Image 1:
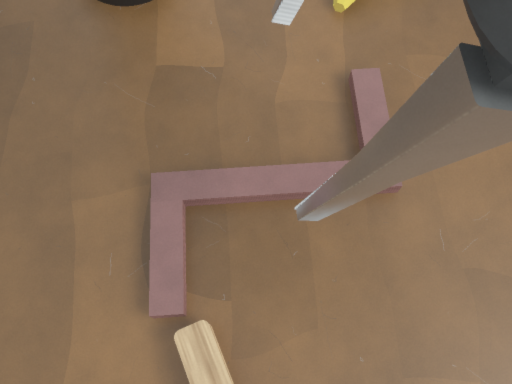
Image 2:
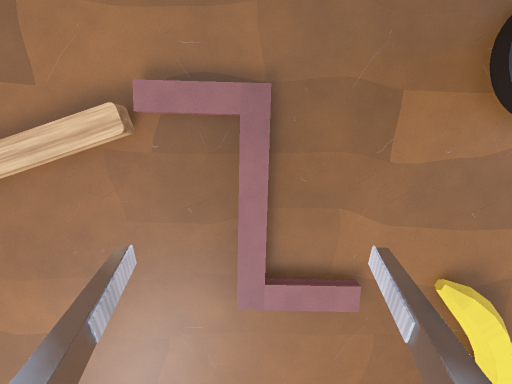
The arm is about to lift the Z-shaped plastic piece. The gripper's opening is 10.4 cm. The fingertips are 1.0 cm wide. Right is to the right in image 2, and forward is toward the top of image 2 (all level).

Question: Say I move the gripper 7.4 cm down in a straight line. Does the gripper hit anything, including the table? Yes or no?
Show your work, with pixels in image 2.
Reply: Path of the gripper's tip: (252, 254) to (253, 214)
Height above the table: 10.2 cm to 2.8 cm
Nothing is in the way.
Answer: No
